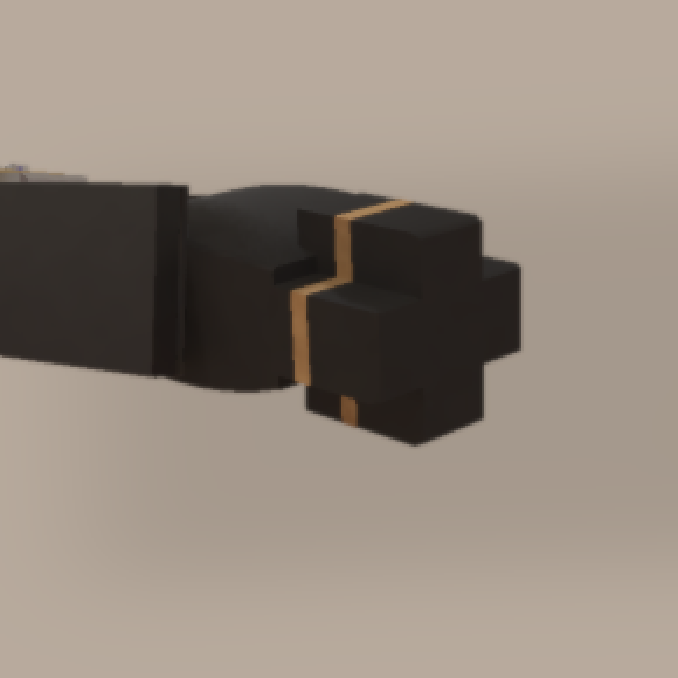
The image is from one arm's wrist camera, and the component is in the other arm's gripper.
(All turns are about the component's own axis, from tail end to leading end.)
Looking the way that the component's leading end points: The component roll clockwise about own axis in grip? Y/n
Yes
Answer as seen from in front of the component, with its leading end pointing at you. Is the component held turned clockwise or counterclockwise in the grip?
Counterclockwise
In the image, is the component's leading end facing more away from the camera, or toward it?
Toward
